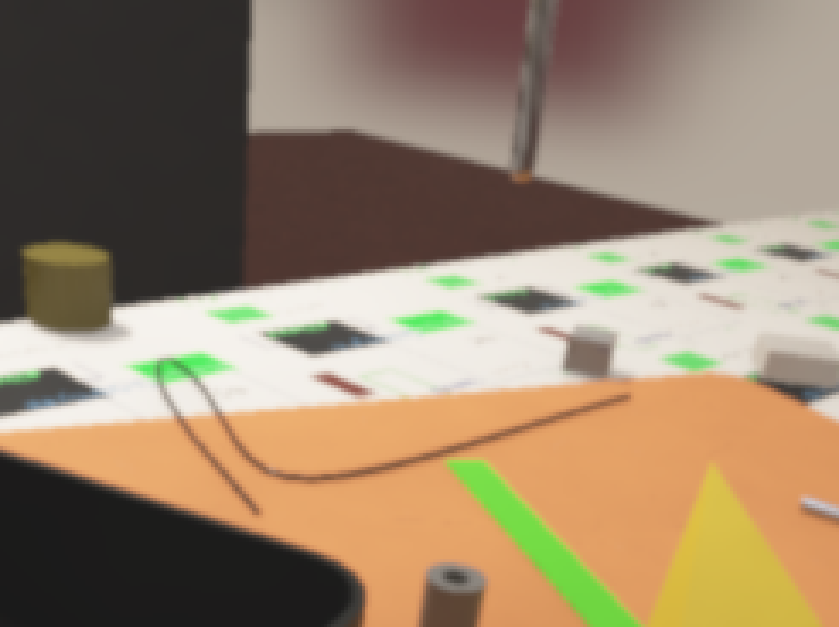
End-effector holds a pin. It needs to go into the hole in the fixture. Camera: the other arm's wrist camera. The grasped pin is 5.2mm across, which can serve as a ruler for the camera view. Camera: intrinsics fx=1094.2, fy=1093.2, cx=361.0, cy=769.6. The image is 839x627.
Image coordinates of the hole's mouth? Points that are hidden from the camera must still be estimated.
(456,576)
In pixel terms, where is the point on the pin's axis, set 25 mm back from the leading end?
(540,33)
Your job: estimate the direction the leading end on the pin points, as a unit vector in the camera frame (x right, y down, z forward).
[-0.06, 0.79, 0.61]
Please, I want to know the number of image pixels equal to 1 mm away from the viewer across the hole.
1.8
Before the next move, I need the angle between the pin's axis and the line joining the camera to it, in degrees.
81°
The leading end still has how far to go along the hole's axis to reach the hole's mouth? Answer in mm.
89 mm
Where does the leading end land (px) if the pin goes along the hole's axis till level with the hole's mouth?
(454,575)
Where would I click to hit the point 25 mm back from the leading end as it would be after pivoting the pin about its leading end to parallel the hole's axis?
(545,34)
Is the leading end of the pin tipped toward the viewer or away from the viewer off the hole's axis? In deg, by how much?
away, 1°
